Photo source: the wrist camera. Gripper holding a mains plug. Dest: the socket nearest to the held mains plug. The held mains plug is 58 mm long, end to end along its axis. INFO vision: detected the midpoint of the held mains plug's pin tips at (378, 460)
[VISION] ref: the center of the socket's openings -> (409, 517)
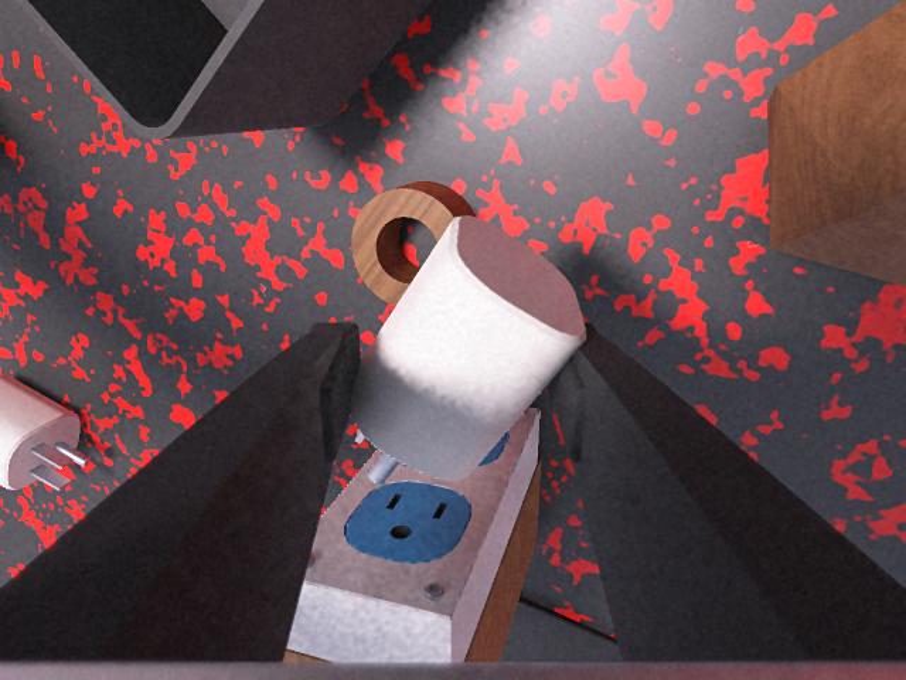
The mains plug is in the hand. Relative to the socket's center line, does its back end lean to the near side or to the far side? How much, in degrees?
Near side, 14°
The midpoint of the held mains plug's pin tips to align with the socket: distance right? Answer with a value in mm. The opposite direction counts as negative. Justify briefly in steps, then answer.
Tip at (378, 460), socket at (409, 517)
Gap along the axis ≈ 18.3 mm
Pushed straight in, it lands at (382, 524)
Its miss has a component of 27.9 px left
Scale that way ≈ 4.02 px/mm
Offset = 27.9 / 4.02 = 6.9 mm
So: 6.9
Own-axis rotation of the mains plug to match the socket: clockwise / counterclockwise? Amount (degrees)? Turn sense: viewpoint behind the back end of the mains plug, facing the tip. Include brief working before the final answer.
Across its tip, its midline runs from (352, 447) to (404, 473)
Matched to the socket, that would run from (355, 441) to (402, 478)
So it's rolled about 18° counterclockwise
So: Clockwise, 18°
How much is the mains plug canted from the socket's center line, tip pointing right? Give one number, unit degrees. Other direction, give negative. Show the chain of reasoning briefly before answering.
Tip at (378, 460)
50 mm back along its center line: (497, 302)
If it were straight, that would be at (368, 253)
The difference has a component of 124.1 px right
At about 4.84 px/mm, that's 124.1 / 4.84 = 25.6 mm
Its back end leans asin(25.6 / 50) = 31° that way, so its tip points left
So: -31
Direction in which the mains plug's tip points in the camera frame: [-0.53, 0.73, 0.44]
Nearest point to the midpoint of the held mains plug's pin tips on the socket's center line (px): (407, 454)
